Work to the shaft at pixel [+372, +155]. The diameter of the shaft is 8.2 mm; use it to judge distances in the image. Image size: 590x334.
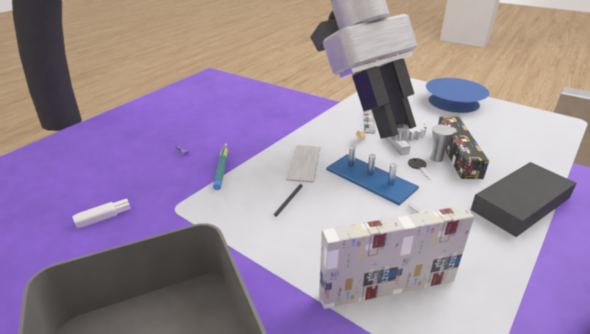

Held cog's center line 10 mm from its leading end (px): (398, 129)
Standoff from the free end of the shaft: 9.1 mm
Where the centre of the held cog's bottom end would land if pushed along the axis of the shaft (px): (396, 143)

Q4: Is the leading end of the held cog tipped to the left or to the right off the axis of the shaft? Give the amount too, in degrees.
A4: Right, 0.2 degrees

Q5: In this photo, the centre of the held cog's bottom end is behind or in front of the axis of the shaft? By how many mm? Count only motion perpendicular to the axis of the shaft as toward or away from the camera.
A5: Can't tell exactly from this view: probably between 30.0 mm behind and 40.0 mm behind. A closer look or another angle would help.
